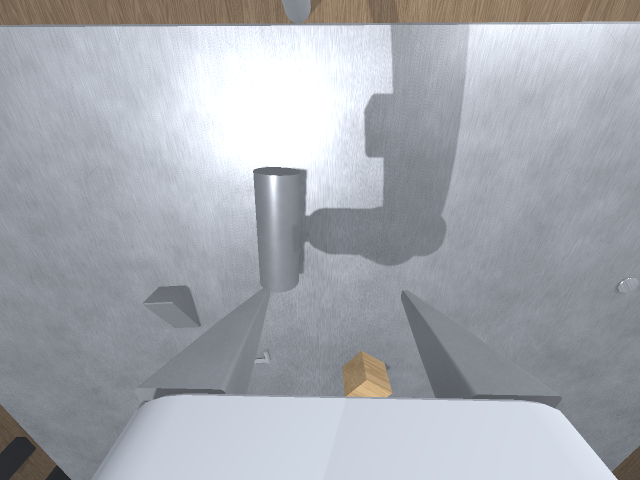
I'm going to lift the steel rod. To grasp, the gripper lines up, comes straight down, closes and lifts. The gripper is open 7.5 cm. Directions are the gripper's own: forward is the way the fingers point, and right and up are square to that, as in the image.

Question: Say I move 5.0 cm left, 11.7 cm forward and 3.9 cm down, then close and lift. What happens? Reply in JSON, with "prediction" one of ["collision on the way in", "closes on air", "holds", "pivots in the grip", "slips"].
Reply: {"prediction": "pivots in the grip"}
